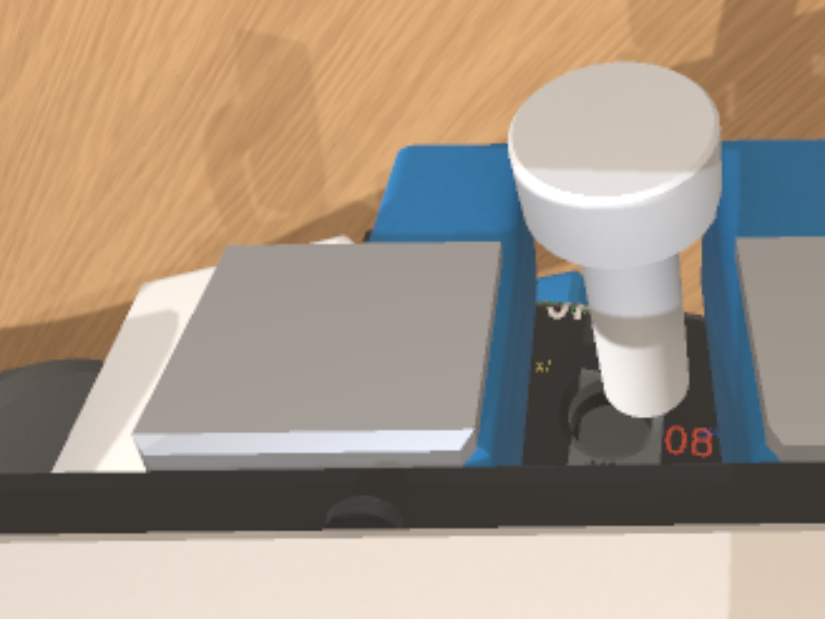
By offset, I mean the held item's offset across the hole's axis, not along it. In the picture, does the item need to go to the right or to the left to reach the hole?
It needs to go to the left.

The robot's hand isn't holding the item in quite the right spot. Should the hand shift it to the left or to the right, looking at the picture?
It should shift it to the left.

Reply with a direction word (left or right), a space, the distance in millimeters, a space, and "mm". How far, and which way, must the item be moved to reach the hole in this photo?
left 4.4 mm

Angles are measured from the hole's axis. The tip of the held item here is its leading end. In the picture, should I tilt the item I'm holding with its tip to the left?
Yes

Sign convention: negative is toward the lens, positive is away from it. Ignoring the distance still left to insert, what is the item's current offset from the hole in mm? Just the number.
1.1

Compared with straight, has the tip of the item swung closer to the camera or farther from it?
closer

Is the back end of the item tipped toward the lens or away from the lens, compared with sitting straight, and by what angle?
Away from the lens, 6°

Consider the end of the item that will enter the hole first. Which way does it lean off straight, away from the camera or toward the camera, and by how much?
Toward the camera, 6°
